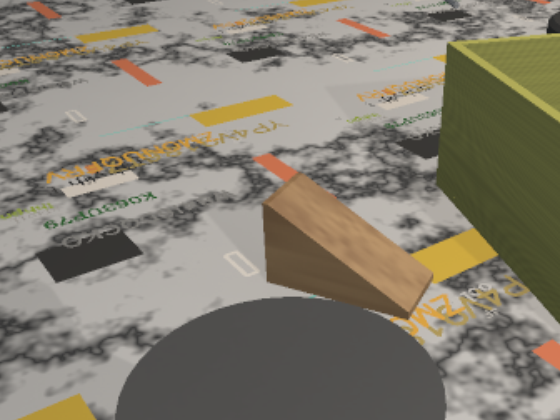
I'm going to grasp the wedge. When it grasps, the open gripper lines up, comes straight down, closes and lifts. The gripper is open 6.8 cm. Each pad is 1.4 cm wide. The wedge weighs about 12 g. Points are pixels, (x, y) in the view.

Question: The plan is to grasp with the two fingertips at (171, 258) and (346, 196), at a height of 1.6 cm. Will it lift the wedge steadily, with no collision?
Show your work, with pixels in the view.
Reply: Way in: clear.
The fingers overlap it by 1.4 cm from their tips.
They meet a corner or a slope.
That's too steep for friction to hold.
Answer: No.
